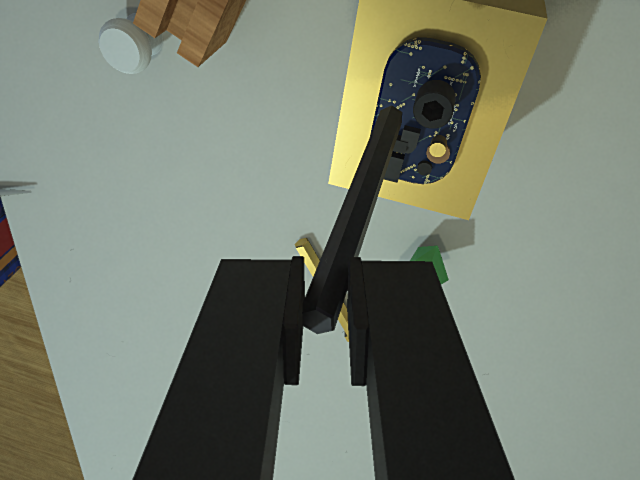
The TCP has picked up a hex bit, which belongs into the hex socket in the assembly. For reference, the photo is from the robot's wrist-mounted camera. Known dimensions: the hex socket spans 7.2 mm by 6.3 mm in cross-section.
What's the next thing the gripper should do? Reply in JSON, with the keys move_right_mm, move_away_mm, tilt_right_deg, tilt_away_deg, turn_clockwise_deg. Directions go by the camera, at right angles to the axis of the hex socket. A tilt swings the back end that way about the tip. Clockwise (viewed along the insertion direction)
{"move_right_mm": 11.0, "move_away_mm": 5.1, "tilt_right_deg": 0, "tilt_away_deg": 0, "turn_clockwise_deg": 9}
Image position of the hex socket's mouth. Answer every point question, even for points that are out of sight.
(432, 111)
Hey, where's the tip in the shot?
(391, 116)
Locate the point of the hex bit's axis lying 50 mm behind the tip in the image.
(352, 223)
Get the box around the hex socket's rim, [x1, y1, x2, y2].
[421, 100, 444, 121]
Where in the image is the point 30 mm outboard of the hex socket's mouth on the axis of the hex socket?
(421, 160)
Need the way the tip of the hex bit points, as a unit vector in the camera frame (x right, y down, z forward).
[0.26, -0.61, 0.75]
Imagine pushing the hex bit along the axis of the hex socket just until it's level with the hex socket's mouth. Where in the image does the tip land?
(402, 86)
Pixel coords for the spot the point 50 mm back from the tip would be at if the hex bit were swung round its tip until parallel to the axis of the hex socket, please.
(352, 223)
